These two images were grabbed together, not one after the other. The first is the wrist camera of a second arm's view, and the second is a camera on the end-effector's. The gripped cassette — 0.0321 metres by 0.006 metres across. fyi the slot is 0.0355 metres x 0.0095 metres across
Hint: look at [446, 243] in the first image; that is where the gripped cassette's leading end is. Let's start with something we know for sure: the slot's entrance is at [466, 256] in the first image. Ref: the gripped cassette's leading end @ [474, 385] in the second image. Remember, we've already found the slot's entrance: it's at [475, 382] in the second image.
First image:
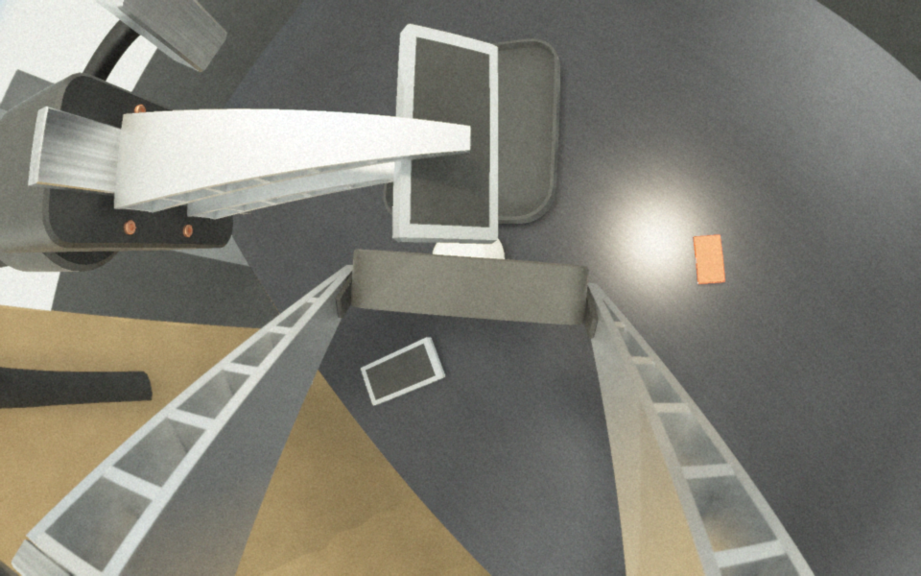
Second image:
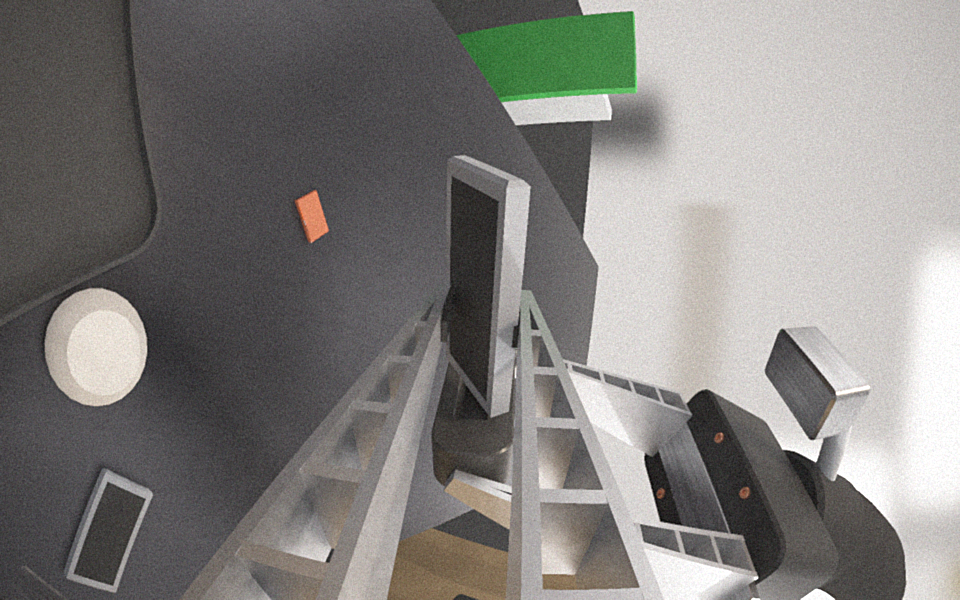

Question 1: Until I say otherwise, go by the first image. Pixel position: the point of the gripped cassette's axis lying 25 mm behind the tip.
[447, 161]
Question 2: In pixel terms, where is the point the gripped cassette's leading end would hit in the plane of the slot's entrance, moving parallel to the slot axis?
[445, 255]
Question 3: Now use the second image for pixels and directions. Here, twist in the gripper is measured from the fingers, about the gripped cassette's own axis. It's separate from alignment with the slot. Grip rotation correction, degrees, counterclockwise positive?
-32°
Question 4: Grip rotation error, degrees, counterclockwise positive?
+32°
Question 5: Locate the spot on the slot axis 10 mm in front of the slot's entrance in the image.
[475, 358]
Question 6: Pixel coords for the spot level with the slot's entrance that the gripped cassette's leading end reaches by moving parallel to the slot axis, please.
[474, 394]
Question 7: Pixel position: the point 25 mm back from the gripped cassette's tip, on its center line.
[477, 318]
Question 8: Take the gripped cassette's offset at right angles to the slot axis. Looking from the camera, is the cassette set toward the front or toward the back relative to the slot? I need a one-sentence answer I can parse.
It is set toward the front.
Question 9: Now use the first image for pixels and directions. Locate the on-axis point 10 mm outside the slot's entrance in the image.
[469, 223]
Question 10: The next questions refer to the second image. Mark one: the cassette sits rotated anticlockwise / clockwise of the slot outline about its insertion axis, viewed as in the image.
anticlockwise
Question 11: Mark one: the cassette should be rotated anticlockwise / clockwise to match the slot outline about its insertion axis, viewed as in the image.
clockwise
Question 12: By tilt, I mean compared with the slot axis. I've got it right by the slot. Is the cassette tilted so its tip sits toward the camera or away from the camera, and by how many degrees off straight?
Tip away from the camera, 3°
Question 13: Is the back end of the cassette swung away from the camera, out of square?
No
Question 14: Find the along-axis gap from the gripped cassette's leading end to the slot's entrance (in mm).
4 mm
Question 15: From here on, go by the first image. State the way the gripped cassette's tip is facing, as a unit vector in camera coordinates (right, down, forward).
[-0.01, 1.00, 0.08]
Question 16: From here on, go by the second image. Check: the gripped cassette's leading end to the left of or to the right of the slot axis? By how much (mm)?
0 mm
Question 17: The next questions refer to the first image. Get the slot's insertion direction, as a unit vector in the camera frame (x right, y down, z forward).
[-0.07, 1.00, 0.07]
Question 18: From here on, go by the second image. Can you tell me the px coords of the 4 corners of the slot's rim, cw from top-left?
[466, 353], [492, 355], [485, 418], [454, 416]
